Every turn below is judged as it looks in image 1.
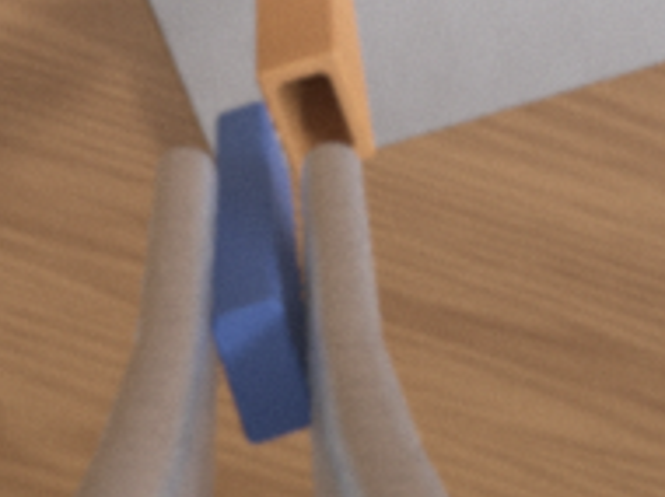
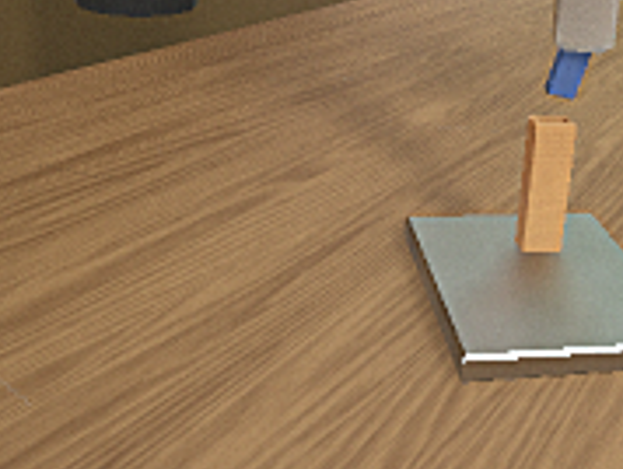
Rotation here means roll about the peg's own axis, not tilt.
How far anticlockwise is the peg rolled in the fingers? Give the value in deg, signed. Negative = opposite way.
16.1
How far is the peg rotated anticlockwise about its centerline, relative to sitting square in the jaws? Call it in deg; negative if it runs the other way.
16.1
